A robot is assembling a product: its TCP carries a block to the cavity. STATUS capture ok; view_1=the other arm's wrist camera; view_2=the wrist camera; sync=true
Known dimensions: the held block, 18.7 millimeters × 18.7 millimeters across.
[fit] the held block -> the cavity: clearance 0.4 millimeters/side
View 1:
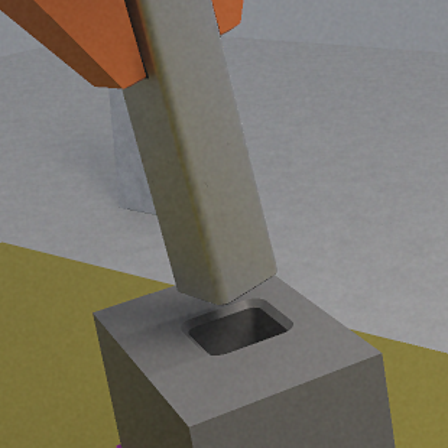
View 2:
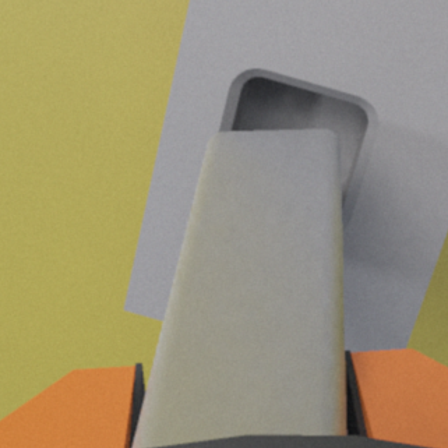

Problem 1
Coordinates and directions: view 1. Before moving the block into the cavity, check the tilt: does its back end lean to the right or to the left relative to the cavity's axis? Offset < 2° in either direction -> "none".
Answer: Left

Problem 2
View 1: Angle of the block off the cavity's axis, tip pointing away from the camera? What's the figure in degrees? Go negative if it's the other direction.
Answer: +1

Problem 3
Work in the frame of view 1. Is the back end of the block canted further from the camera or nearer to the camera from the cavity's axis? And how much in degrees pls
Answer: Nearer, 1°

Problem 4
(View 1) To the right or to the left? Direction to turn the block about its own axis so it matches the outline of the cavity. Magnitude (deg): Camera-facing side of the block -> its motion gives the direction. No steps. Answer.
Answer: Left, 17°

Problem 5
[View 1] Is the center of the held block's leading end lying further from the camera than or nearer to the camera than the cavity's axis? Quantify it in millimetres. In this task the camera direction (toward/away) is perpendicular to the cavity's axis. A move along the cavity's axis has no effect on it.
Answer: Further, 2 mm
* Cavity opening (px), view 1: (236, 325)
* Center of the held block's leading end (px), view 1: (227, 281)
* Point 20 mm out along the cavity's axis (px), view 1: (222, 248)
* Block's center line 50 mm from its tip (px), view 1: (176, 84)
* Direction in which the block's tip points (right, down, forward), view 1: [0.22, 0.93, 0.30]
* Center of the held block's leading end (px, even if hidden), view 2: (275, 192)
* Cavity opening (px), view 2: (291, 155)
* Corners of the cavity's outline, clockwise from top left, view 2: (243, 74), (372, 111), (336, 231), (214, 197)
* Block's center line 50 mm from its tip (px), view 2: (258, 364)
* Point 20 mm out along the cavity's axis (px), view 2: (276, 203)
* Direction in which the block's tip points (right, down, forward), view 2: [0.04, -0.53, 0.85]
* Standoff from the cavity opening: 10 mm
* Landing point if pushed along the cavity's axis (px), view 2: (283, 168)
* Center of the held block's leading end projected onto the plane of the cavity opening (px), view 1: (234, 321)
